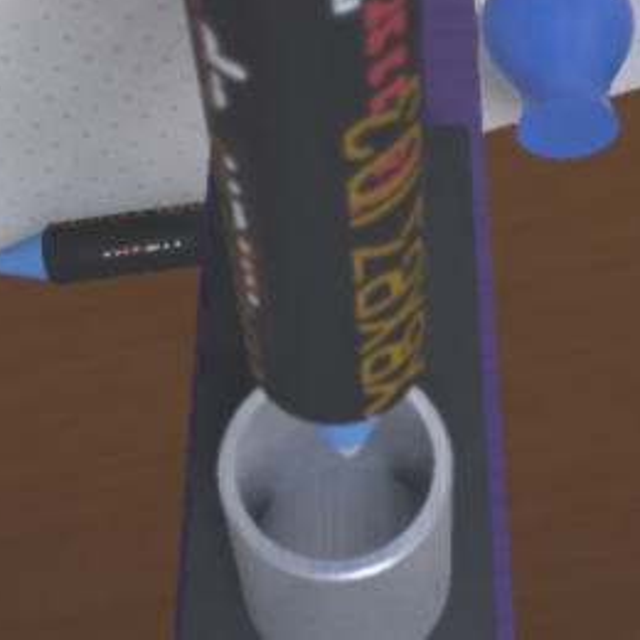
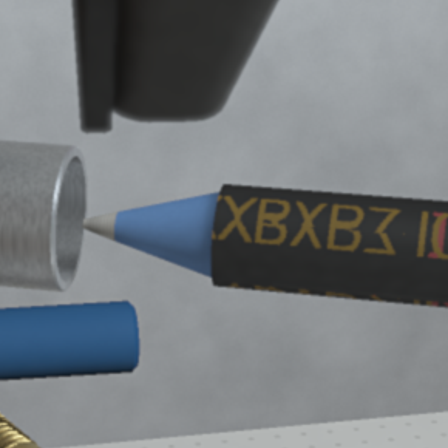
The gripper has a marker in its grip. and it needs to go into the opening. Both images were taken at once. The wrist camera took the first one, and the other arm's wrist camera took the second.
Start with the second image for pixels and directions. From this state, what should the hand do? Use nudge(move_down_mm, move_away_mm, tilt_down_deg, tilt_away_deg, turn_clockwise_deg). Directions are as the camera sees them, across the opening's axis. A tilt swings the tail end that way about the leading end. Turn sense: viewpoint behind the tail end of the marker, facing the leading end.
nudge(-0.6, 1.4, 0, 0, 0)
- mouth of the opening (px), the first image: (334, 462)
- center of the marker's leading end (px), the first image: (348, 450)
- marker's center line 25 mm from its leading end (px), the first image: (336, 335)
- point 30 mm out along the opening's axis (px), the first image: (320, 324)
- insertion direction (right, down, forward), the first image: [0.02, 0.66, 0.75]
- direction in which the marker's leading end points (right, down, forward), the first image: [0.03, 0.66, 0.75]
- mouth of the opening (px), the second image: (71, 219)
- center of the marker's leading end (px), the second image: (84, 223)
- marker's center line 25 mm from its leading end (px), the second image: (228, 236)
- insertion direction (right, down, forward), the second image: [-0.96, -0.10, 0.26]
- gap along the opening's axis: 2.7 mm
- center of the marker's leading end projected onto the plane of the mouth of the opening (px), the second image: (68, 222)
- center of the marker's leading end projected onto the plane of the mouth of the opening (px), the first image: (349, 461)
